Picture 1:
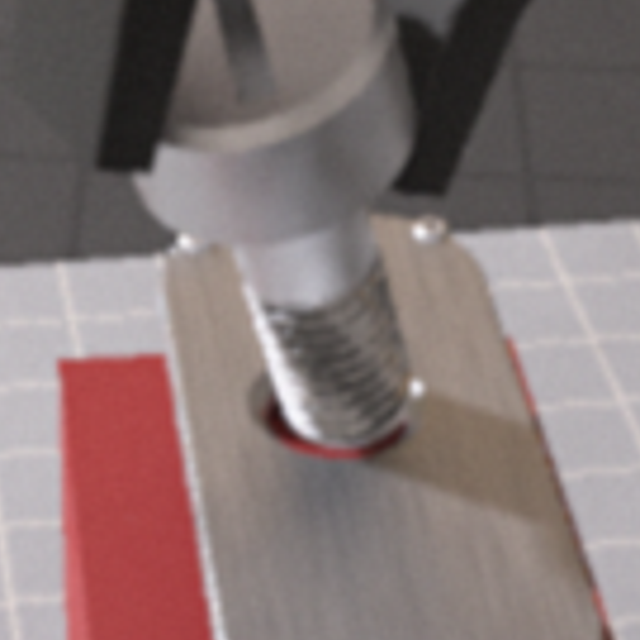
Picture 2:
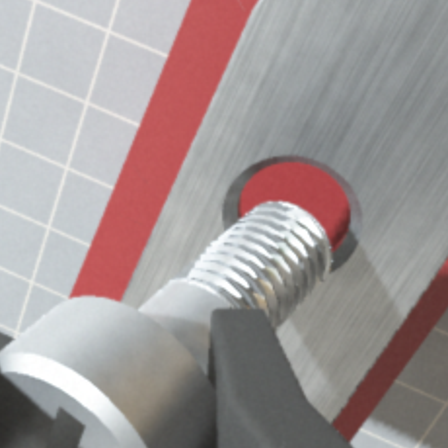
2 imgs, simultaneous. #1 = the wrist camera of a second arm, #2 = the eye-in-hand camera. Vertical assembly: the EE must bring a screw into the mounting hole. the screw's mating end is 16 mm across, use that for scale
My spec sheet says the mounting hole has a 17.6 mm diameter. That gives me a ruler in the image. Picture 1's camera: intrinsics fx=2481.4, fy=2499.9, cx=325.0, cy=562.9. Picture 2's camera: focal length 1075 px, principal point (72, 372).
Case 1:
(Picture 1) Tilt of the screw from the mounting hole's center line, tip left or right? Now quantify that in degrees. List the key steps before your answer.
Tip at (351, 398)
50 mm back along its center line: (258, 88)
If it were straight, that would be at (376, 17)
The difference has a component of 112.6 px left
At about 9.58 px/mm, that's 112.6 / 9.58 = 11.8 mm
Its back end leans asin(11.8 / 50) = 14° that way, so its tip points right
So: 14 degrees right
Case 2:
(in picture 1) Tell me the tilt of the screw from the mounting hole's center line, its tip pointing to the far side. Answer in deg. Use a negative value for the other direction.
13
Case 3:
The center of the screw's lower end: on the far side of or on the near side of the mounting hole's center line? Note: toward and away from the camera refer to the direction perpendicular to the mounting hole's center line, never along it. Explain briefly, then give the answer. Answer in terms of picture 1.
Picture 1: tip at (351, 398), mounting hole at (337, 402)
Picture 2: tip at (287, 245), mounting hole at (290, 220)
Let g be the gap along the axis, d the offset away from picture 1's camera, and s the offset to the right in picture 1
s ≈ 1.7 mm
In picture 1 it looks 0.6 mm out along the axis: 0.8 g + 0.6 d = 0.6
In picture 2 it looks 3.7 mm out along the axis: 0.48 g - 0.83 d + 0.28 s = 3.7
Solving: g = 2.6 mm, d = -2.4 mm
So: Near side
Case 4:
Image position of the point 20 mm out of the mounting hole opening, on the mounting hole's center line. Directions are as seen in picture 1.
(345, 262)
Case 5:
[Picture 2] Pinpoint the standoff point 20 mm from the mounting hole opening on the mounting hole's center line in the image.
(266, 286)
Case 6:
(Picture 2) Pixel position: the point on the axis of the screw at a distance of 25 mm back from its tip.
(200, 328)
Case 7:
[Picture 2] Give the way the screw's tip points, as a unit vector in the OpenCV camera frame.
[0.61, -0.54, 0.58]
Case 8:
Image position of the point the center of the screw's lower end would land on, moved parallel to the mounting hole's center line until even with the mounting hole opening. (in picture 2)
(290, 237)
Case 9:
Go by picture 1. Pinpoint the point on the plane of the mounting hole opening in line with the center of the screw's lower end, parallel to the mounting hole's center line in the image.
(350, 415)
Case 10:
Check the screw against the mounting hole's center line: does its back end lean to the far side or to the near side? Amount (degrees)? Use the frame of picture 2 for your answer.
8 degrees to the far side
